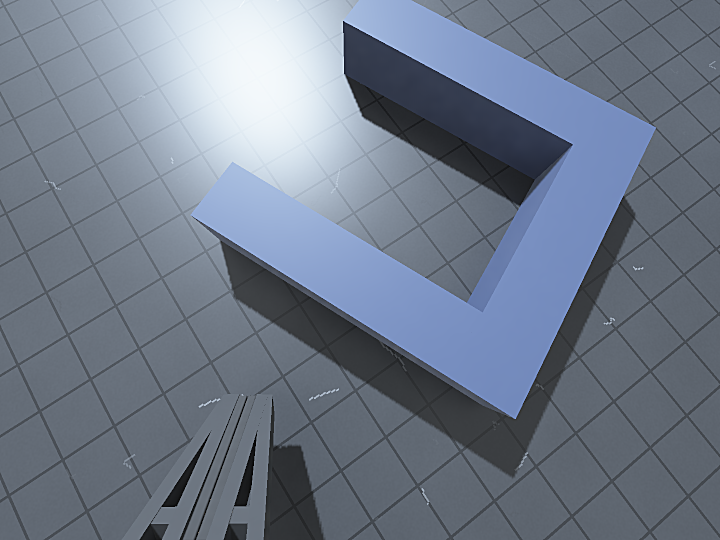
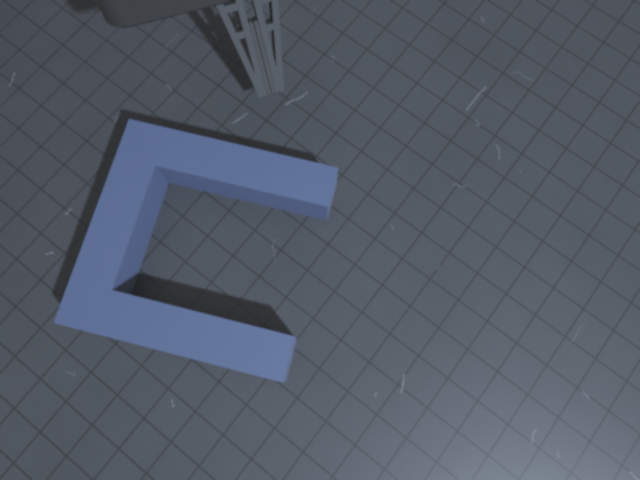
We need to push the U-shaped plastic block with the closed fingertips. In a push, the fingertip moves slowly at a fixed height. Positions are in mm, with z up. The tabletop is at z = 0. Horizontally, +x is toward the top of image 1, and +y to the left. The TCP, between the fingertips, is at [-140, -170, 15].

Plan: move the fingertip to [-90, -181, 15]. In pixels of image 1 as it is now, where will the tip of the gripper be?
[301, 213]

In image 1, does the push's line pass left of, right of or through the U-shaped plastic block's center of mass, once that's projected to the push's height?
Left of it

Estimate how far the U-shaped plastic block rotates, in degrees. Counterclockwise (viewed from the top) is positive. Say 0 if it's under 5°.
-15
